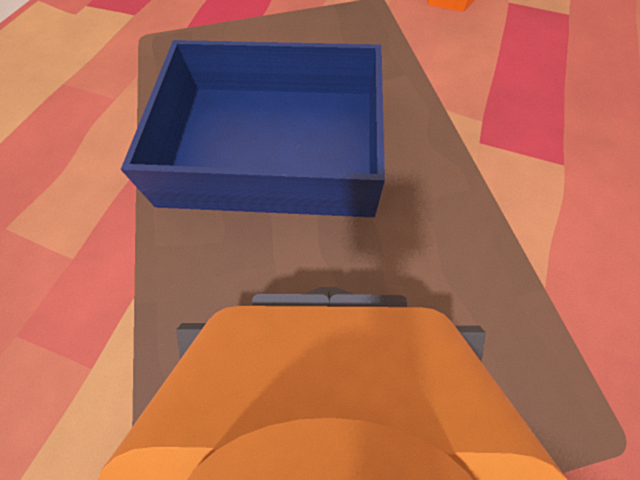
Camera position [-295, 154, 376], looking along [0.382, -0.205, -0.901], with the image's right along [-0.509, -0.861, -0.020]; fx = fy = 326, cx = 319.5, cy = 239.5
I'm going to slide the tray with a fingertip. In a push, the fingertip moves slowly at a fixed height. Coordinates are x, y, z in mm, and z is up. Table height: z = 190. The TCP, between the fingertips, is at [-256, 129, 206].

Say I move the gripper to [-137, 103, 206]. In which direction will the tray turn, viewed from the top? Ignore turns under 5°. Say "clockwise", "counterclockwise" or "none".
none
